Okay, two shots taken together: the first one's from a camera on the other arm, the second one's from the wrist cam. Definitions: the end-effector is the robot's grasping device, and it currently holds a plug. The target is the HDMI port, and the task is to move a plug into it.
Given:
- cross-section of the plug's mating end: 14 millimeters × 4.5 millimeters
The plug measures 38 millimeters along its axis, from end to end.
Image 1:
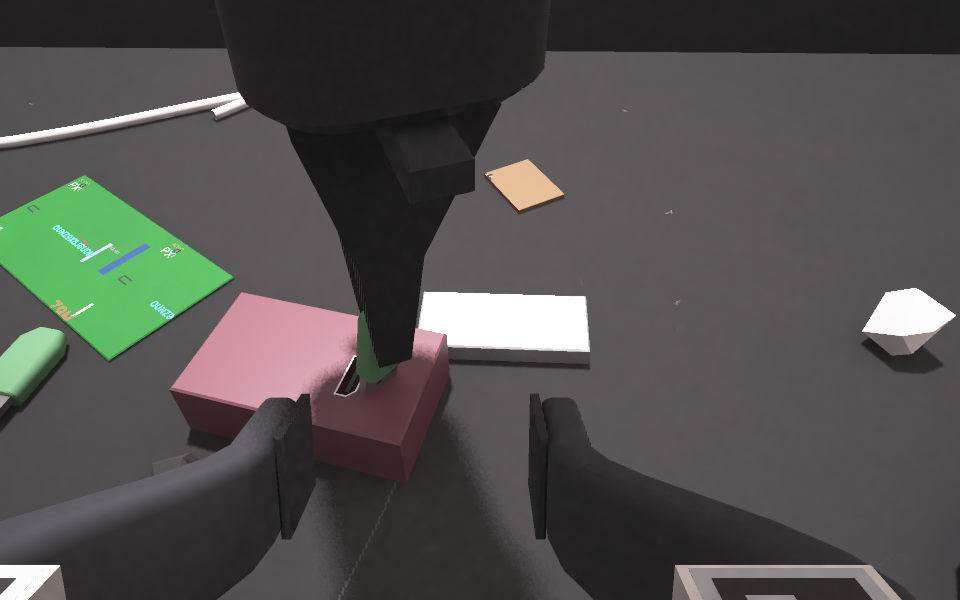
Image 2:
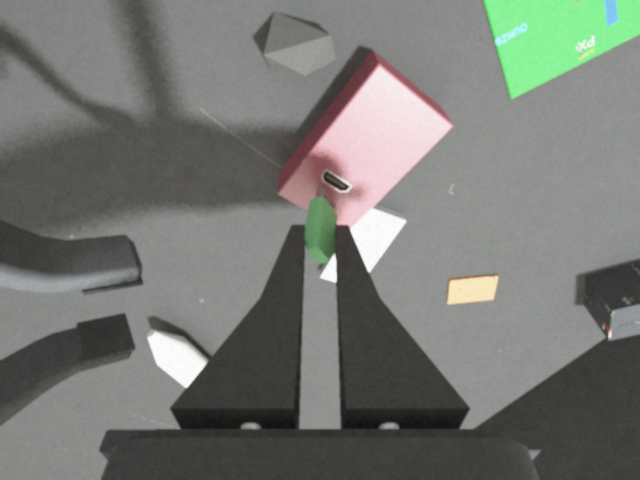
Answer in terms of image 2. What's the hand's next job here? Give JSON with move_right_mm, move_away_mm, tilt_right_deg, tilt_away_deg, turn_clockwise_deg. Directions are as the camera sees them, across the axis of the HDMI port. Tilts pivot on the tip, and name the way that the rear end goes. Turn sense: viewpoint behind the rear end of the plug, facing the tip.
{"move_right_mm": 5.7, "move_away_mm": -7.1, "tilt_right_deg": 7, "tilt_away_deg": -7, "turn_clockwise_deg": -22}
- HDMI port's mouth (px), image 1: x=353, y=376
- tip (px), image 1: x=380, y=379
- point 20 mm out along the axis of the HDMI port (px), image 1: x=343, y=333
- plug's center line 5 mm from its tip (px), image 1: x=381, y=370
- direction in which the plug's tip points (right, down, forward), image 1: [-0.15, 0.65, 0.74]
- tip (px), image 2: x=325, y=196
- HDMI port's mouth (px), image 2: x=335, y=182
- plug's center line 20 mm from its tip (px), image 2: x=321, y=225
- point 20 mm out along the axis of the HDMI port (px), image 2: x=337, y=206
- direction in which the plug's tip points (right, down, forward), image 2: [0.09, -0.74, 0.67]
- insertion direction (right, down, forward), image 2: [-0.02, -0.64, 0.77]
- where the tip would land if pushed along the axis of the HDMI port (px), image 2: x=325, y=195
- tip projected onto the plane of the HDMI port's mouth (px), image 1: x=380, y=381
